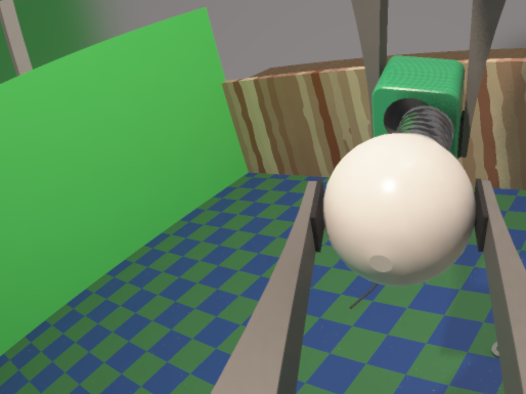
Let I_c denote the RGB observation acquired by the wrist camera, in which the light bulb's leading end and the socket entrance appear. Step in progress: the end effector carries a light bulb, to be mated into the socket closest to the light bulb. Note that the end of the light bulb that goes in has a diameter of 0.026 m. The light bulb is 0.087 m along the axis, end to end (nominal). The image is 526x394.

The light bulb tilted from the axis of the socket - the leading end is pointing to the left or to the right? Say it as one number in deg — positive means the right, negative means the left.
2
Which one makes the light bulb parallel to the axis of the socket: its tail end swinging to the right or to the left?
Right
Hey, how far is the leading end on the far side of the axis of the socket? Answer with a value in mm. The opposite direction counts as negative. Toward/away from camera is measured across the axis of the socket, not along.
-2.5
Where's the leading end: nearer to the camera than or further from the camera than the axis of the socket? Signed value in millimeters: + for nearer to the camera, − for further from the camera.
2.5
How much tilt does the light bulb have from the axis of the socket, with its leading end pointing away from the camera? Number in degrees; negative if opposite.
0
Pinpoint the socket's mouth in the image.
(410, 122)
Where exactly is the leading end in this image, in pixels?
(427, 128)
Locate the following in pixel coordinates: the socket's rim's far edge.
(404, 144)
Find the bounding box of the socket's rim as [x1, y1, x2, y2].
[383, 98, 438, 146]
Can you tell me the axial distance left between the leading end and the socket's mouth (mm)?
4.9 mm
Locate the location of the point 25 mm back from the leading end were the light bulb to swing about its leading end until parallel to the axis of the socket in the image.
(419, 159)
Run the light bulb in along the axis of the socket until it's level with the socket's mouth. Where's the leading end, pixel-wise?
(428, 123)
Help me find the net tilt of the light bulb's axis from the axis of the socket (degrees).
2 deg
